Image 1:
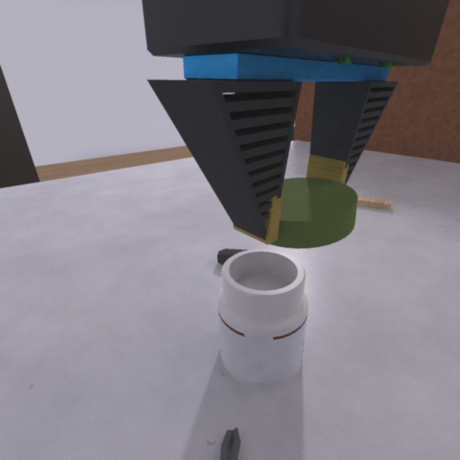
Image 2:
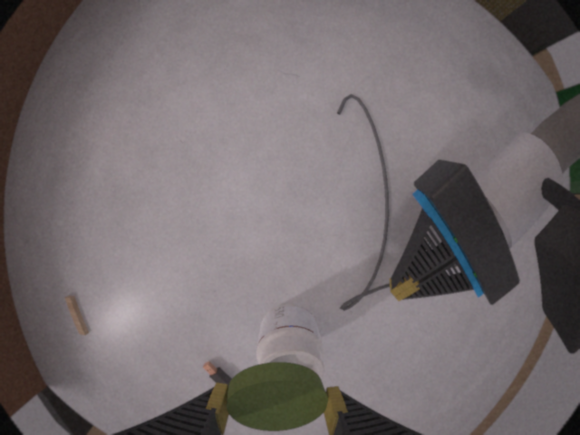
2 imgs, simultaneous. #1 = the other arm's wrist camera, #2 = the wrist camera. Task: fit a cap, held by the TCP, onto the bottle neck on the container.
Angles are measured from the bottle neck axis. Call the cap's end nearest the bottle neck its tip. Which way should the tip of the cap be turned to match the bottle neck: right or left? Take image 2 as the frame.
Right
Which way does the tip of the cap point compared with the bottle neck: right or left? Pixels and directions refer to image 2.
Left
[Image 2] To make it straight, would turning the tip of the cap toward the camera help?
No
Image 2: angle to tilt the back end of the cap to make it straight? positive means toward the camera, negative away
+2°
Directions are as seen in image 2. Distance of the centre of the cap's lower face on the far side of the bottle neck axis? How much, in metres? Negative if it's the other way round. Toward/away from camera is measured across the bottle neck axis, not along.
-0.013
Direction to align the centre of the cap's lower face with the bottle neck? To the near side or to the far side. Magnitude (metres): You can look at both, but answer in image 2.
0.013 m to the far side
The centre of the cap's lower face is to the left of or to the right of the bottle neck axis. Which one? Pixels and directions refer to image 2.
left
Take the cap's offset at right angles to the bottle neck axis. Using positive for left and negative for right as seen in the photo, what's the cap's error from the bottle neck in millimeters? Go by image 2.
+9 mm
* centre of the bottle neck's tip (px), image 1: (262, 268)
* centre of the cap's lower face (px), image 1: (298, 220)
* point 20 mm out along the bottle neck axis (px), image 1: (263, 234)
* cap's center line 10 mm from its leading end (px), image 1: (298, 200)
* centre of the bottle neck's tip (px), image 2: (291, 373)
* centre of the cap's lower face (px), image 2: (276, 392)
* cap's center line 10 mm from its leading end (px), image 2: (277, 406)
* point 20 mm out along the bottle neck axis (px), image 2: (293, 395)
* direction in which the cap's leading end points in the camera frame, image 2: [-0.13, -0.09, 0.99]
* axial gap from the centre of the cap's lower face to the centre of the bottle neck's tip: 0.027 m
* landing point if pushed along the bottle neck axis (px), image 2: (276, 360)
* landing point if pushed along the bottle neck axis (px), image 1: (294, 270)
